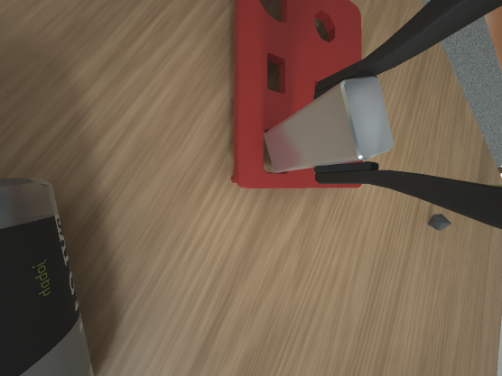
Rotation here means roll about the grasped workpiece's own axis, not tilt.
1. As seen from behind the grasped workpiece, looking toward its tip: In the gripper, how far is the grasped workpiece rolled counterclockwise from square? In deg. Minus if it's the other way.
+17
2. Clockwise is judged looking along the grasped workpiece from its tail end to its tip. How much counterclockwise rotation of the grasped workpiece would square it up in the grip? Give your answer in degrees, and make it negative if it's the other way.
-17
